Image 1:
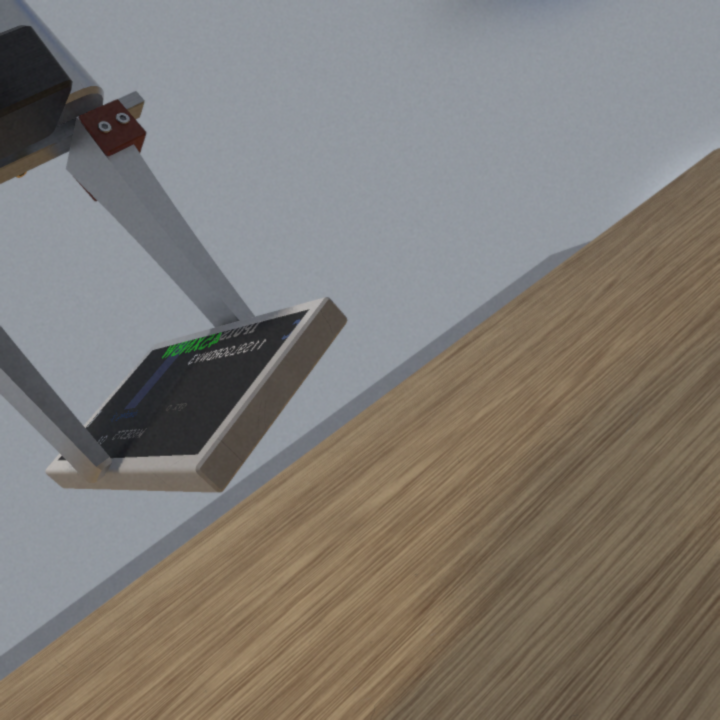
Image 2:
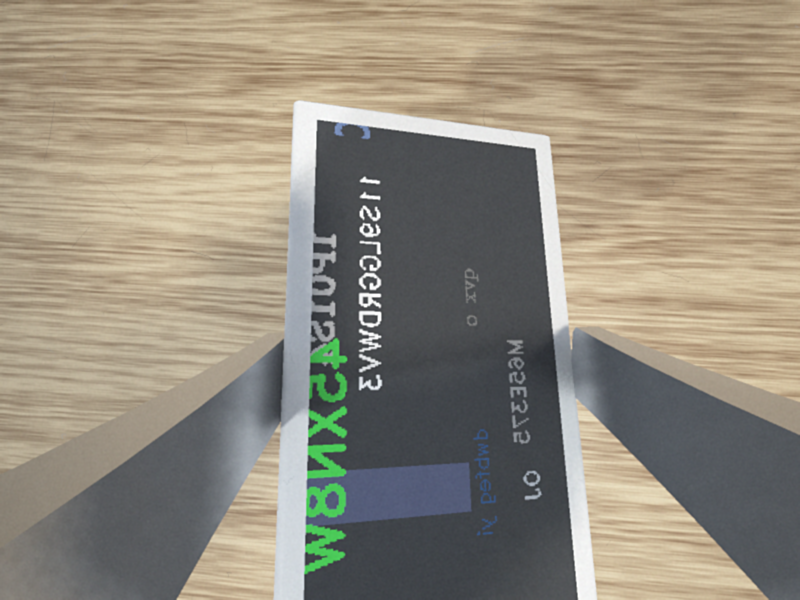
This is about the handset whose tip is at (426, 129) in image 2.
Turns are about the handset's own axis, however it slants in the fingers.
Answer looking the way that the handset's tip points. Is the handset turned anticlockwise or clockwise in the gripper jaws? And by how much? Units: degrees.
clockwise, 15°
